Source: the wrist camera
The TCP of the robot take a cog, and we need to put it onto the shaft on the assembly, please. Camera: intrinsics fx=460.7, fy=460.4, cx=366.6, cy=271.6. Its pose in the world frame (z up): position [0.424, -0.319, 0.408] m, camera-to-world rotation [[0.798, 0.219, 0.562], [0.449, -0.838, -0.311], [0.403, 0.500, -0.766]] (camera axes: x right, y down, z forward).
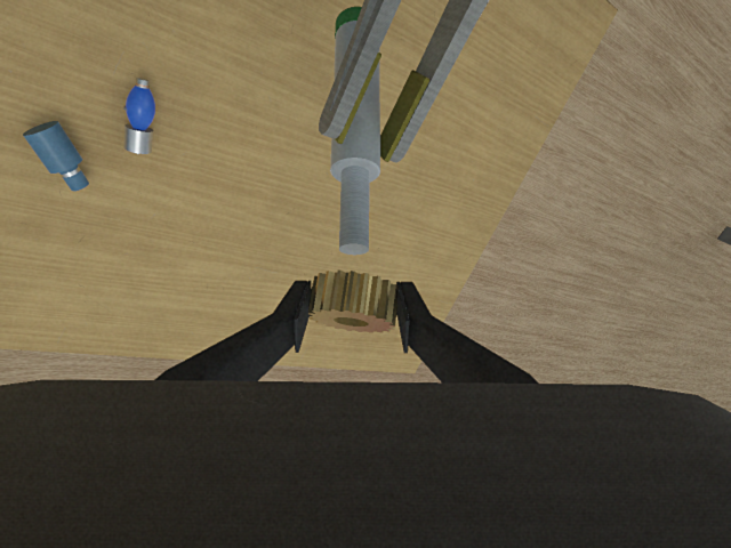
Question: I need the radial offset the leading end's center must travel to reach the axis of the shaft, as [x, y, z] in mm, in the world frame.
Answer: [1.5, -2.6, -2.5]

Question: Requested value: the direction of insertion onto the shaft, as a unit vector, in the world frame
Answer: [-0.02, 0.69, -0.72]

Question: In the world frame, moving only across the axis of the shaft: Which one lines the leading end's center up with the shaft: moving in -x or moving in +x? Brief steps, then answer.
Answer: Move right ≈ -0.9 mm, along [0.82, 0.43, 0.39]
Move away from the camera ≈ 3.8 mm, along [0.58, -0.58, -0.57]
x: -0.9 × 0.82 + 3.8 × 0.58 = 1.5 mm
So: +x

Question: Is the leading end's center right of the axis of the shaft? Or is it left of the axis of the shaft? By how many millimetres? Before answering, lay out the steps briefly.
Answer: Leading end at (356, 285), shaft at (354, 249)
Gap along the axis ≈ 13.3 mm
Pushed straight on, it lands at (356, 245)
Its miss has a component of 2.8 px right
Scale that way ≈ 3.15 px/mm
Offset = 2.8 / 3.15 = 0.9 mm
So: right, 0.9 mm

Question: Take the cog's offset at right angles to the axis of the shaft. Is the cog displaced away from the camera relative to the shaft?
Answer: No

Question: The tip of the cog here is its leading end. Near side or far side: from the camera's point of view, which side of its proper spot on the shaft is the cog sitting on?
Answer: Near side

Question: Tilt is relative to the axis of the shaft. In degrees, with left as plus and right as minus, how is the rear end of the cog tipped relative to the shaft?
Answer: +7°

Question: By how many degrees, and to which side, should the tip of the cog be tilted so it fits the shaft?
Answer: 7° to the left
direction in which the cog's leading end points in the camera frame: [0.13, -0.94, 0.33]
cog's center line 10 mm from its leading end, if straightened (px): (355, 317)
